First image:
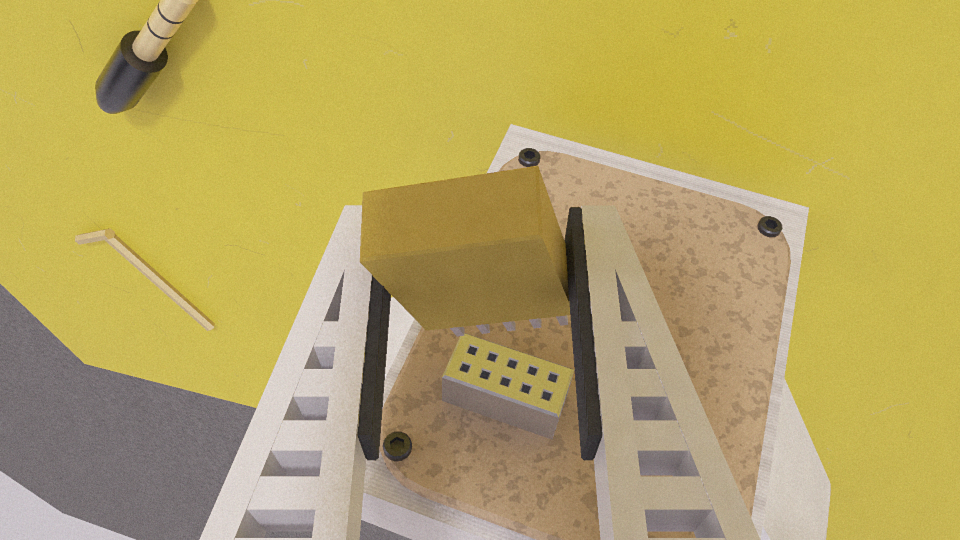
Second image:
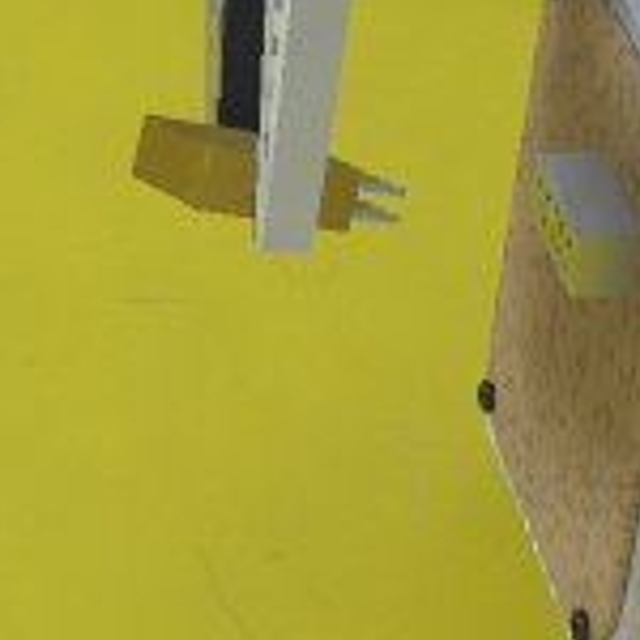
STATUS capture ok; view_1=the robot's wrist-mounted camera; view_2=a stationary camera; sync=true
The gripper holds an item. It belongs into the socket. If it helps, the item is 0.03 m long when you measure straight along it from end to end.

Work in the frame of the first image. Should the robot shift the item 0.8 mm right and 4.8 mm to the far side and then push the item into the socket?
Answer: Not yet. Swing the item's back end 14.3° right and 14.7° to the far side, pivoting on its leading end. Roll it 20.1° clockwise, as seen from its back end. Then make that move, and guide it straight in.
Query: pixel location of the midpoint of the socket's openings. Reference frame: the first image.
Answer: (508,372)
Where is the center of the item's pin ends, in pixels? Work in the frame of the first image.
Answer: (511,314)
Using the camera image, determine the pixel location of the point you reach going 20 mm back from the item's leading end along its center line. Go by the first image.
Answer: (473,253)
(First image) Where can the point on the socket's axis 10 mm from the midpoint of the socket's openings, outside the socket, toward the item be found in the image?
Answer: (513,340)
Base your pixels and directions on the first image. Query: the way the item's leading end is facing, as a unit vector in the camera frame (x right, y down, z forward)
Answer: [0.24, 0.39, 0.89]
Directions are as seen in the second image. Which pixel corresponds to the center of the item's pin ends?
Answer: (373,193)
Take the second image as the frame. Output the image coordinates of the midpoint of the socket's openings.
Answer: (552,223)
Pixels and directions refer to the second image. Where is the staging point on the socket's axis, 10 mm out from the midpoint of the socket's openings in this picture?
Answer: (478,224)
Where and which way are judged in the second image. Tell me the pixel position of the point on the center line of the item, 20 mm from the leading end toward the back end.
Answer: (239,171)
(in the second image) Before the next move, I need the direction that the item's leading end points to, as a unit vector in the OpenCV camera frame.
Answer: [0.85, 0.20, 0.48]
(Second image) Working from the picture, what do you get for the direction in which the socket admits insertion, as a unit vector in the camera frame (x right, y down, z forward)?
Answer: [0.98, 0.01, 0.21]
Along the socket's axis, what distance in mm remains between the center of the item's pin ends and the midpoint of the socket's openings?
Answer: 24.6 mm
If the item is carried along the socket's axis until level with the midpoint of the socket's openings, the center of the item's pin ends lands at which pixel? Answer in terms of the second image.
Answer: (557,190)
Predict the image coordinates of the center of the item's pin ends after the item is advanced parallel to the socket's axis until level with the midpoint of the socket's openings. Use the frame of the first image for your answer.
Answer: (500,397)
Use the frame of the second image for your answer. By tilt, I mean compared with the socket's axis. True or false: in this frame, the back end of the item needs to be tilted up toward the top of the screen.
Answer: False
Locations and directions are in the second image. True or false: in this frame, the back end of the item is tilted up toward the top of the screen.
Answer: True
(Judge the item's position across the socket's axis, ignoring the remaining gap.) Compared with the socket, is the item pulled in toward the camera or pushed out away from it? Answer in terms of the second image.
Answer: Pulled in
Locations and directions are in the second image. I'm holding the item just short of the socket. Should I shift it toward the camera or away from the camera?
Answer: I should shift it away from the camera.
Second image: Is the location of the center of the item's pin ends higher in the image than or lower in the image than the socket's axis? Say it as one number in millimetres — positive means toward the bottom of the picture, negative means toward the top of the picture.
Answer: -4.2
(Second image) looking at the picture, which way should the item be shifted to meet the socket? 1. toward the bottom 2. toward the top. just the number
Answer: 1
